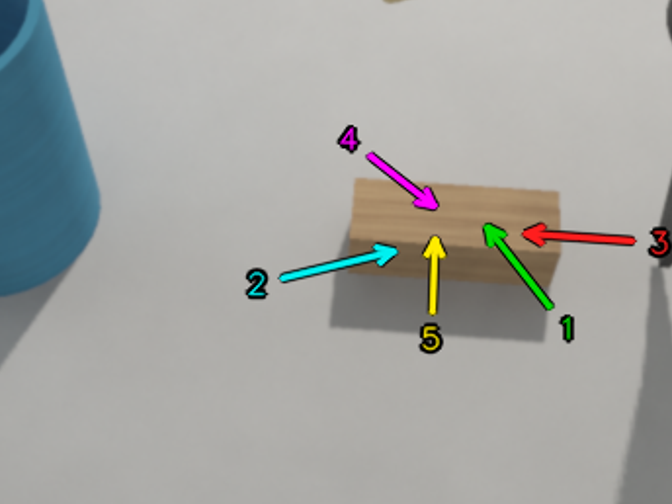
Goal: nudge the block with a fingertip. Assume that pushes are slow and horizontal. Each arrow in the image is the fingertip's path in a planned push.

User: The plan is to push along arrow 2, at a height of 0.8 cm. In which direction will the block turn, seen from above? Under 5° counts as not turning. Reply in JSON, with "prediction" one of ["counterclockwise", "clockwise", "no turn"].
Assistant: {"prediction": "no turn"}
